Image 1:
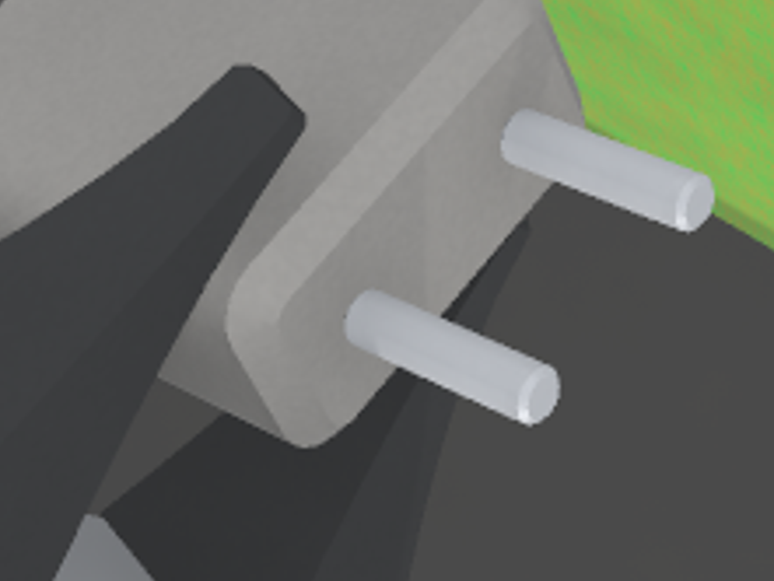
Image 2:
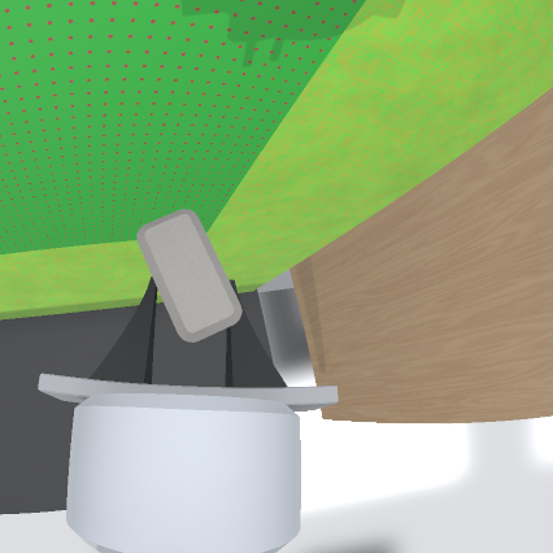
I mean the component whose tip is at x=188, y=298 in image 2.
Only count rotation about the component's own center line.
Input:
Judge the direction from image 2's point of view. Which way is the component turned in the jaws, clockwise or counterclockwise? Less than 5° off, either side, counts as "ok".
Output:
Counterclockwise
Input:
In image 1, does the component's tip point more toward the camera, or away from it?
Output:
Toward
